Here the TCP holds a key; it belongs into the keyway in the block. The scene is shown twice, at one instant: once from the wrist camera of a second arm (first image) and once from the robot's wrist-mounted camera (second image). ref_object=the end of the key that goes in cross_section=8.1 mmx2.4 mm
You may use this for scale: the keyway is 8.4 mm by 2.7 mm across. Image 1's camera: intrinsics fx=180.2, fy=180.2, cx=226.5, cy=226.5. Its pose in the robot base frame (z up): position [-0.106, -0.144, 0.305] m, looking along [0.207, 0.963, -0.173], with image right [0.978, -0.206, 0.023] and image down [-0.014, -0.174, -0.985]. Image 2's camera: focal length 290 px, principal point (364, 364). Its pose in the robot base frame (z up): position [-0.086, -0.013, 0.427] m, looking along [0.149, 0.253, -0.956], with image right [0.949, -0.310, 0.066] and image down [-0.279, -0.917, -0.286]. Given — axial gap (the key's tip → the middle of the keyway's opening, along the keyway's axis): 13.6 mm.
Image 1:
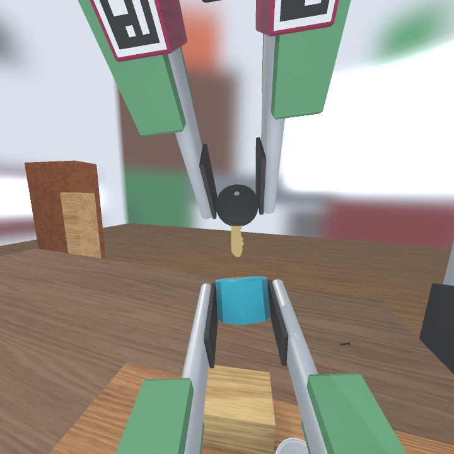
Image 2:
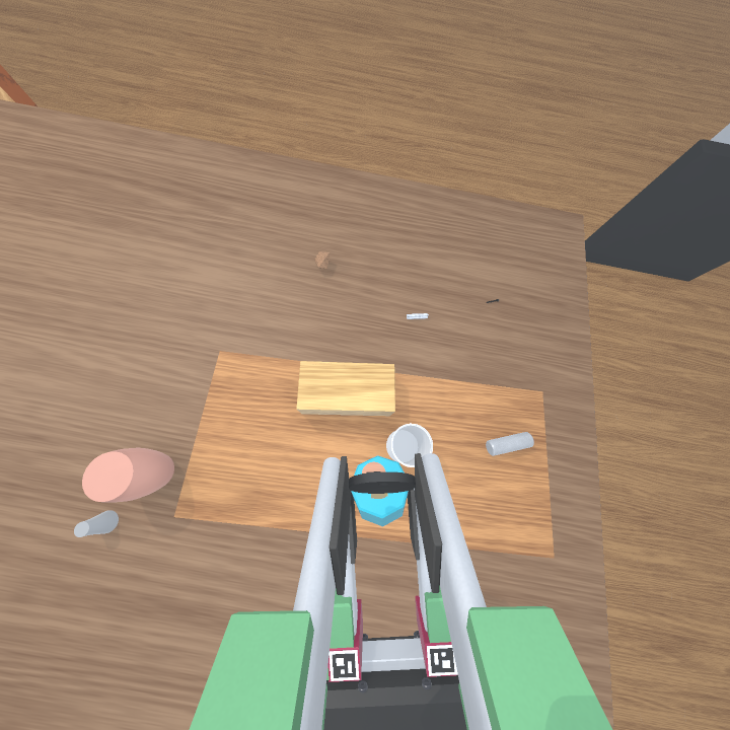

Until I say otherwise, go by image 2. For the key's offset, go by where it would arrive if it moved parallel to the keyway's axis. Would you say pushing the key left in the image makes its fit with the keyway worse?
No
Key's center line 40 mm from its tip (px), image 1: (236, 195)
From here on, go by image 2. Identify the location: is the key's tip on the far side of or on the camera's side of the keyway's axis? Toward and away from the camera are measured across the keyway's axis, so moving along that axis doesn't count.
Camera's side
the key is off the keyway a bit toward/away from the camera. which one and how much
toward, 15.9 mm
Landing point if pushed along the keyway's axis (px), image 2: (379, 503)
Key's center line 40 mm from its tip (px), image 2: (382, 480)
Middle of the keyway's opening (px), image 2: (373, 474)
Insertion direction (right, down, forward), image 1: [0.06, 0.97, -0.22]
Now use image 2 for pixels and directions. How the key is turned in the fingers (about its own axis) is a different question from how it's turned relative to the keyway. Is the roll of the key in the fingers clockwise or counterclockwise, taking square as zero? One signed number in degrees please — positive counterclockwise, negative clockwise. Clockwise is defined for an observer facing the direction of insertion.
-0.2
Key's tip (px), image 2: (378, 496)
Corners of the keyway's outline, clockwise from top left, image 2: (366, 472), (380, 471), (381, 475), (366, 476)
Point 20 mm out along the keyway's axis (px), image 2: (372, 461)
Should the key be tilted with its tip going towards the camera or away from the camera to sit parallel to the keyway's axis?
Towards
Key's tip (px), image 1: (237, 256)
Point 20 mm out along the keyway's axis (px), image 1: (234, 249)
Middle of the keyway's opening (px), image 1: (236, 277)
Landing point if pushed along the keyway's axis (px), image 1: (239, 279)
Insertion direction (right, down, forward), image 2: [0.06, 0.63, 0.78]
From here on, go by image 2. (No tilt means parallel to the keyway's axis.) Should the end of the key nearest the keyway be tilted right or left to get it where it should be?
right
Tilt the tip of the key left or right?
Right
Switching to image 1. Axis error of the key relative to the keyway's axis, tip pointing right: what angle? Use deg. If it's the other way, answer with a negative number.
-3.2
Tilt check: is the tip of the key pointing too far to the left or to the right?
left
